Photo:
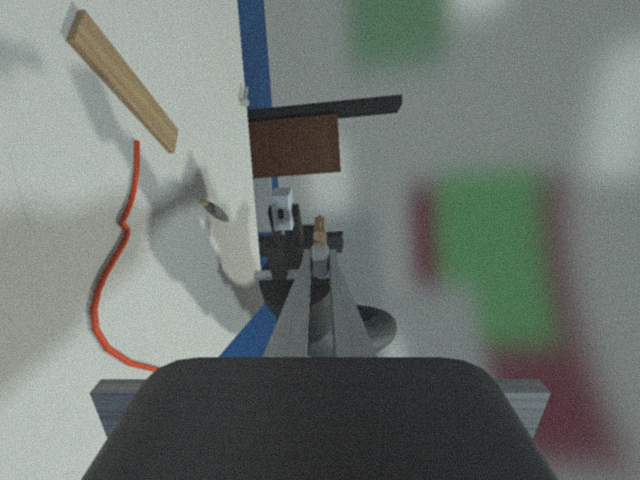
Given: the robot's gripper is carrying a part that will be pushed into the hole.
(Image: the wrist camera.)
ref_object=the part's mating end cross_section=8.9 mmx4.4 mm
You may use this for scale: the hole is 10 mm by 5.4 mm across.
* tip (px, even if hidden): [320, 219]
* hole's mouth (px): [280, 214]
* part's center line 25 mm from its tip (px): [320, 231]
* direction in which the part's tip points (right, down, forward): [0.00, -0.39, 0.92]
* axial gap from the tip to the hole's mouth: 11.2 mm
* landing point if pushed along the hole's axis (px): [320, 214]
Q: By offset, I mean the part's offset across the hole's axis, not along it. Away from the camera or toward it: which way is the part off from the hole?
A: toward
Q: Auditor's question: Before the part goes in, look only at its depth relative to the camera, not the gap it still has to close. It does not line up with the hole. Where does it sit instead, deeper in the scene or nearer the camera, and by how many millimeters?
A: Nearer the camera, 7.8 mm
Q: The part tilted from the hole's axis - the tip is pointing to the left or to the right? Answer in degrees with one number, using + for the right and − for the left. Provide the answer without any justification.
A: -0.7
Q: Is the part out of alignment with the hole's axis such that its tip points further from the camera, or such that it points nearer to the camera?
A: further
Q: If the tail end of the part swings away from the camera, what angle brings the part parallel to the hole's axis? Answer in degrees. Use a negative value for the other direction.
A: +4.8
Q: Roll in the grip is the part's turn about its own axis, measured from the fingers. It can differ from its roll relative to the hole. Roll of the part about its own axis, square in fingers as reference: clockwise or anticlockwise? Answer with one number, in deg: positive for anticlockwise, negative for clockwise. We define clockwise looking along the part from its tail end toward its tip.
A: 0.0
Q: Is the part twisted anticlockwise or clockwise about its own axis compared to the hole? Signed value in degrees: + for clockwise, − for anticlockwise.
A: +2.8
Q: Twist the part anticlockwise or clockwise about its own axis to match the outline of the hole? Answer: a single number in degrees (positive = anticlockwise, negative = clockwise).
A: +2.8
